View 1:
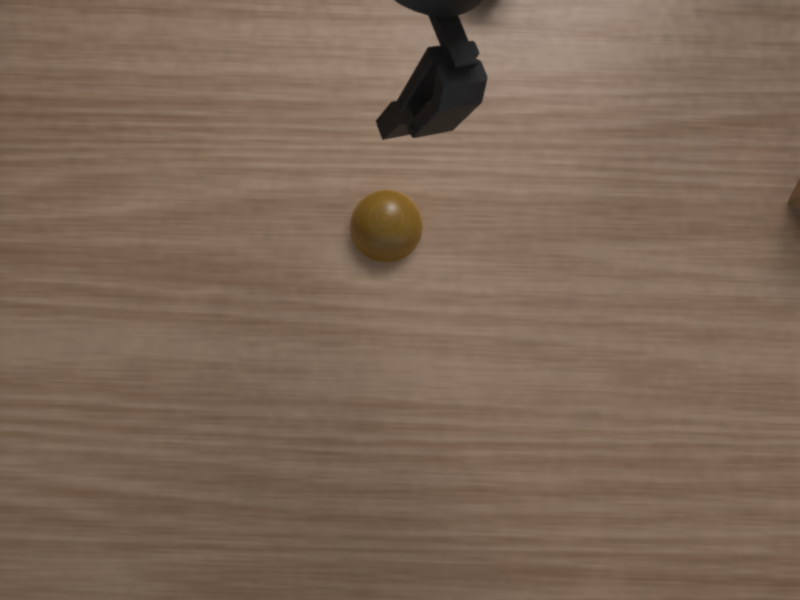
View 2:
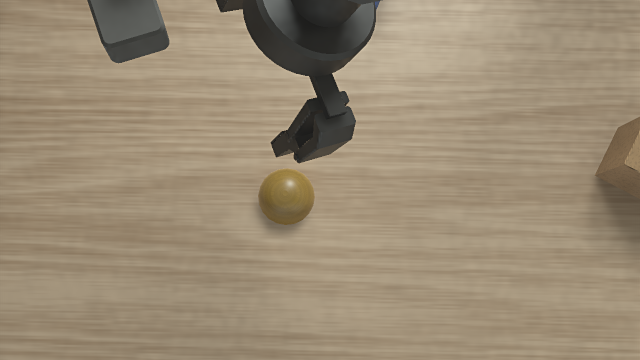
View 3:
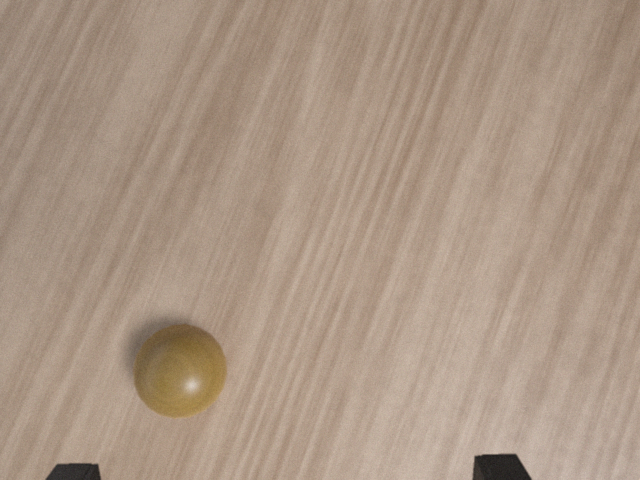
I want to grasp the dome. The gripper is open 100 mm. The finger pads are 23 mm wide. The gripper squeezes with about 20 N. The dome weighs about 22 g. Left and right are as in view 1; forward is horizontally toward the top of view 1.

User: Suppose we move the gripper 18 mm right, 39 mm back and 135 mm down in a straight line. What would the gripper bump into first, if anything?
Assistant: Nothing
